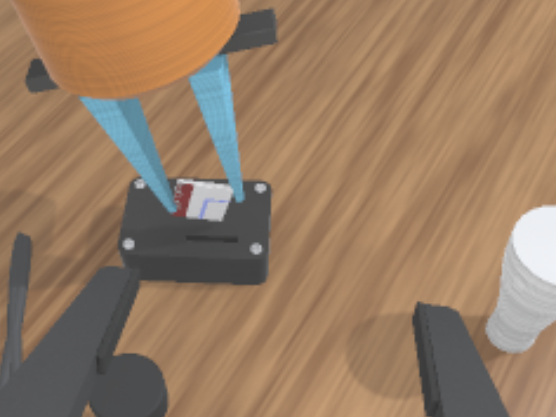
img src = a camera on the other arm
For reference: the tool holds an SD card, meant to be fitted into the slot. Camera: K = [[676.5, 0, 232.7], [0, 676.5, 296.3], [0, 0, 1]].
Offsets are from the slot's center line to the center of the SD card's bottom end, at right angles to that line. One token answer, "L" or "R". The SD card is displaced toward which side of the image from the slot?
L
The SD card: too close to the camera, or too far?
Too far
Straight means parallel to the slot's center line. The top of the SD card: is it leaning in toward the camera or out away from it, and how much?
In toward the camera, 15 degrees
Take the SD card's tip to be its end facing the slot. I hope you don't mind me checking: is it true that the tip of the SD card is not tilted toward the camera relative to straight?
Yes
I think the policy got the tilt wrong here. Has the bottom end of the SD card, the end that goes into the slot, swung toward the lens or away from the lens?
away
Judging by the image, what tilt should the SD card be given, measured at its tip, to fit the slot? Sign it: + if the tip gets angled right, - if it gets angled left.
11°
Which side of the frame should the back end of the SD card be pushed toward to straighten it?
Left
